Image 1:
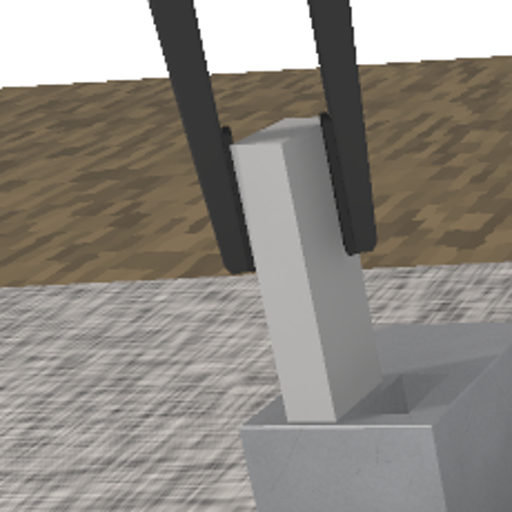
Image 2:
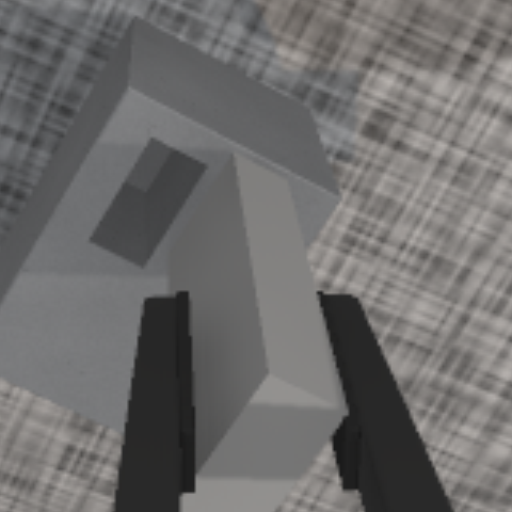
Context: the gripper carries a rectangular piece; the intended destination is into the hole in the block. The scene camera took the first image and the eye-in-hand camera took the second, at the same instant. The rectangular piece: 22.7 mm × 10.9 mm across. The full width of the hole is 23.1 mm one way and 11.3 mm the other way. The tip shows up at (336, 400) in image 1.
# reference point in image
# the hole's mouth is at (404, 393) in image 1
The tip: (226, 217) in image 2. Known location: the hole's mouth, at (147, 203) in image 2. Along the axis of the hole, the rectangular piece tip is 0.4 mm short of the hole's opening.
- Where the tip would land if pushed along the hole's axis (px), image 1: (336, 402)
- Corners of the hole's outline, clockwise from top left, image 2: (151, 136), (208, 166), (143, 268), (88, 240)
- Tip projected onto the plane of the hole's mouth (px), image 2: (226, 216)
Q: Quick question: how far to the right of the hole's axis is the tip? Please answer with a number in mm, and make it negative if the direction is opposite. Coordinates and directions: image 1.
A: -14.0
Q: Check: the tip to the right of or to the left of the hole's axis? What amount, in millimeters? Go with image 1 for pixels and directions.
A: 14.0 mm left
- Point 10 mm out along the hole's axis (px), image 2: (146, 233)
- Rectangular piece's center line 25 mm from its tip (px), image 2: (237, 298)
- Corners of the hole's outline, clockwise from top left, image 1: (356, 414), (401, 374), (449, 373), (407, 414)
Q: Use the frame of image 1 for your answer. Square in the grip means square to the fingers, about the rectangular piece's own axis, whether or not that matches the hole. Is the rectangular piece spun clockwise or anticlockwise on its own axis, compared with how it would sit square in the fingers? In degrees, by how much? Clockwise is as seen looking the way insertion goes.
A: 31 degrees clockwise
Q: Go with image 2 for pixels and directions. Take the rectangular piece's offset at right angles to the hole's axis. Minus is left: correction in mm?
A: -13.8 mm
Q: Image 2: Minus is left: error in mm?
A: 13.8 mm
